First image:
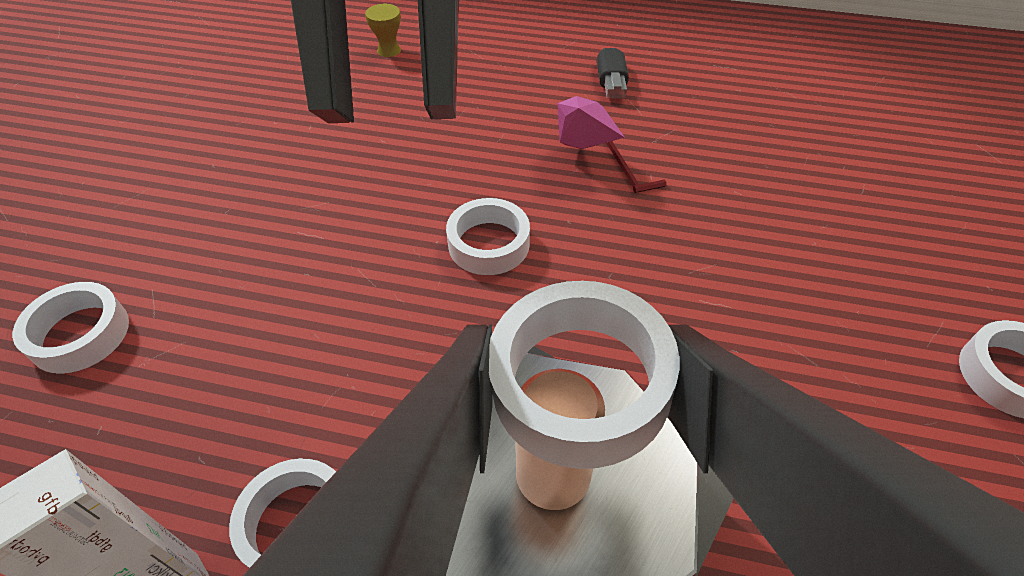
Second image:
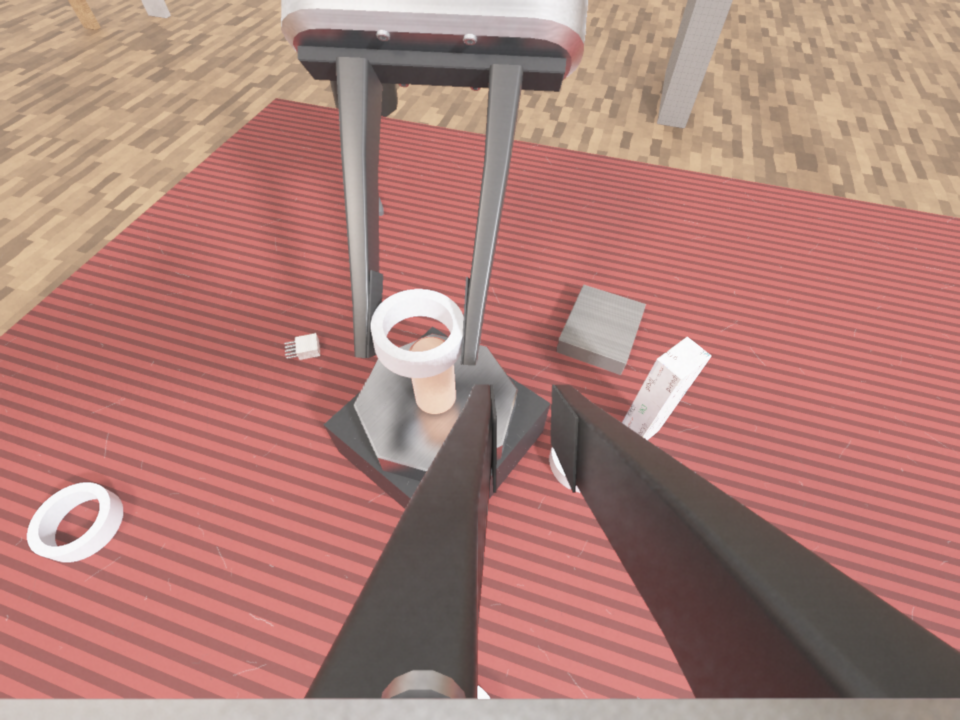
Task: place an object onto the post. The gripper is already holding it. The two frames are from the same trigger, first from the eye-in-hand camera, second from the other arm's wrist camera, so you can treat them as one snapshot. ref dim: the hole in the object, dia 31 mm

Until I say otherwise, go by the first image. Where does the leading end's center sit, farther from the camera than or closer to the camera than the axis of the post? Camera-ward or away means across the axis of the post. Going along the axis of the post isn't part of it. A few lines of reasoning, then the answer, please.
The first image: leading end at [581, 384], post at [560, 402]
The second image: leading end at [419, 341], post at [430, 352]
Let g be the gap along the axis, d the offset away from the first image's camera, and s the offset to the right in the first image
s ≈ 4.3 mm
In the first image it looks 4.6 mm out along the axis: 0.49 g + 0.87 d - 0.02 s = 4.6
In the second image it looks 5.6 mm out along the axis: 0.6 g - 0.74 d + 0.31 s = 5.6
Solving: g = 8.1 mm, d = 0.8 mm
So: farther
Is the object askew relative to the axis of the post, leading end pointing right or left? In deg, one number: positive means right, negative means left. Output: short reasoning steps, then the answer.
Leading end at [581, 384]
10 mm back along its center line: [581, 361]
If it were straight, that would be at [584, 361]
The difference has a component of 2.8 px left
At about 4.63 px/mm, that's 2.8 / 4.63 = 0.6 mm
Its upper end leans asin(0.6 / 10) = 3° that way, so its leading end points right
So: 3
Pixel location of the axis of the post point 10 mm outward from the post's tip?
[562, 381]
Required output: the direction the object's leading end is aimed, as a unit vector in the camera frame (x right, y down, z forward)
[0.06, 0.63, 0.77]
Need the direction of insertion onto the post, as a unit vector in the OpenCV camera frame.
[0.00, 0.63, 0.78]
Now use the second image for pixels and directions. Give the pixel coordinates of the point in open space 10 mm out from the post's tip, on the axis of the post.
[428, 339]
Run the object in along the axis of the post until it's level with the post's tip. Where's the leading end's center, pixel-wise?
[420, 351]
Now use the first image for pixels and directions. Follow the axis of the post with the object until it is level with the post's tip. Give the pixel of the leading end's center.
[578, 402]
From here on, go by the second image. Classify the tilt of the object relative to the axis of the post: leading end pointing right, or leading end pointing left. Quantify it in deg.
3° left
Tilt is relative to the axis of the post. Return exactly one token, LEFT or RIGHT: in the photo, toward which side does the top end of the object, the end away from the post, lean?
RIGHT
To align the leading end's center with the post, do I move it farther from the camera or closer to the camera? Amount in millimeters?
1.0 mm closer
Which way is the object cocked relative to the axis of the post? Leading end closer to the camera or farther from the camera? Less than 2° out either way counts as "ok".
ok
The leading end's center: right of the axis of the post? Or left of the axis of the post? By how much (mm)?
4.2 mm left
